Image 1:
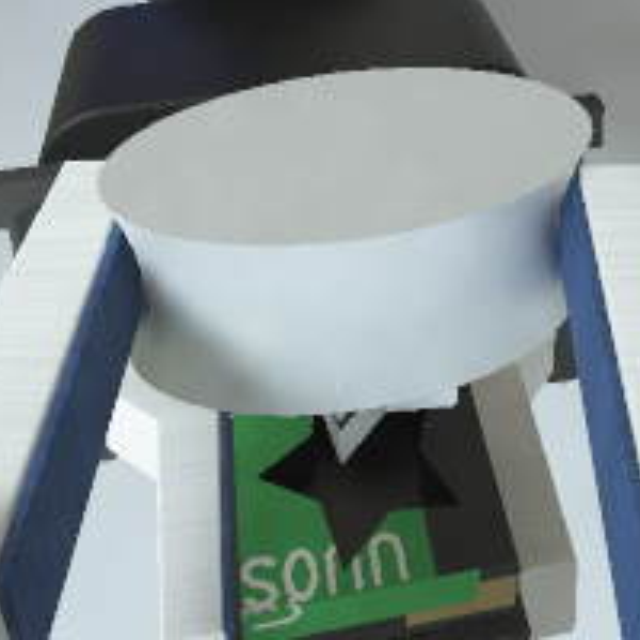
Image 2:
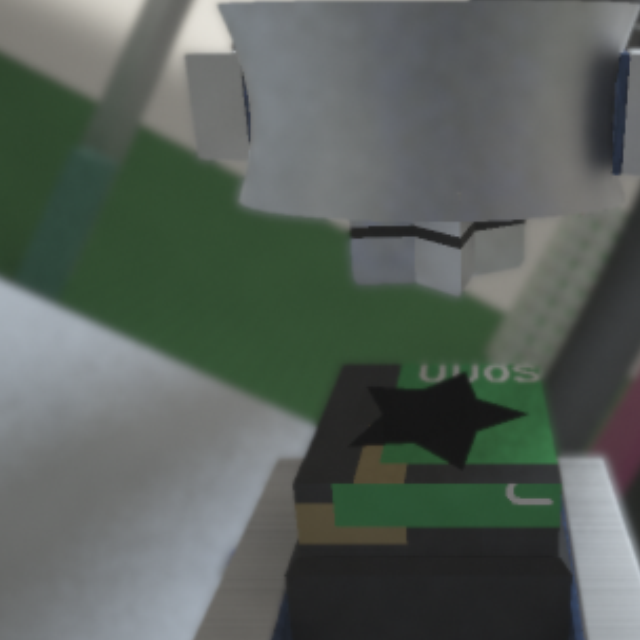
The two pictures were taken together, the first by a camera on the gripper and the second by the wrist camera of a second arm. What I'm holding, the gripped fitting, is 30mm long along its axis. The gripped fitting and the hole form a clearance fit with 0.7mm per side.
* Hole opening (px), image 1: (362, 458)
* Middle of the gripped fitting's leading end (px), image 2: (434, 267)
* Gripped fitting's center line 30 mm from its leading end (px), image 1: (352, 150)
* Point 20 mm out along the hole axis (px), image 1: (358, 342)
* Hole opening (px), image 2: (434, 414)
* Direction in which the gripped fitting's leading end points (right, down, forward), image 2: [0.00, 0.95, 0.32]
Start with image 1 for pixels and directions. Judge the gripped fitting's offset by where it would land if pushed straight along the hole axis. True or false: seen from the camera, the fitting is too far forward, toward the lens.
True
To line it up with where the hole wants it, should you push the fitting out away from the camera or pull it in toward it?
Push out
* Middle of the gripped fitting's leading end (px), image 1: (359, 366)
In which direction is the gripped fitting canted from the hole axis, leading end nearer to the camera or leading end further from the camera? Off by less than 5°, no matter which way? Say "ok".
ok
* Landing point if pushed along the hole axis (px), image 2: (437, 404)
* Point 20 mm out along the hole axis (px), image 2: (431, 269)
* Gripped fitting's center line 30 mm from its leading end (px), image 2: (429, 9)
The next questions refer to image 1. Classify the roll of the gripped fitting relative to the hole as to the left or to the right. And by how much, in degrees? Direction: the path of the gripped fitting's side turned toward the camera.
0.0°
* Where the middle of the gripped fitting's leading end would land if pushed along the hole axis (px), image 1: (363, 479)
